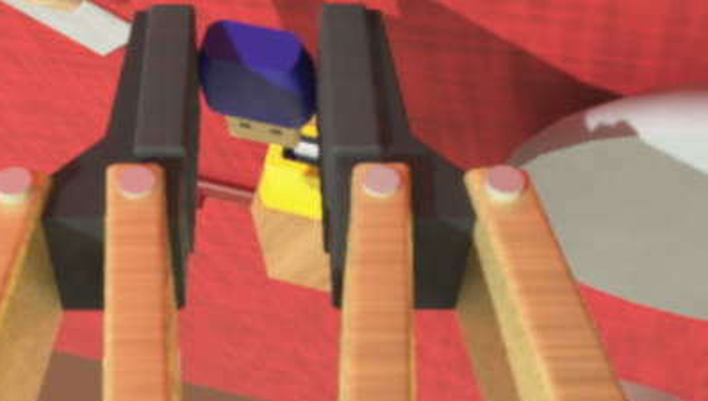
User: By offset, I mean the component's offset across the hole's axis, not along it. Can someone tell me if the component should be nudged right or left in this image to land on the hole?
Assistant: It should be nudged right.
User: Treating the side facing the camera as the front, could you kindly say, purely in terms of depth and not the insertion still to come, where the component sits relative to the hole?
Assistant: In front of it
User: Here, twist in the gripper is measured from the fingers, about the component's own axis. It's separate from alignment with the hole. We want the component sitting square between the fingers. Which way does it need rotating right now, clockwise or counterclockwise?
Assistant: It needs rotating counterclockwise, by 15°.
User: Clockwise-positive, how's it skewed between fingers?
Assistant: +15°
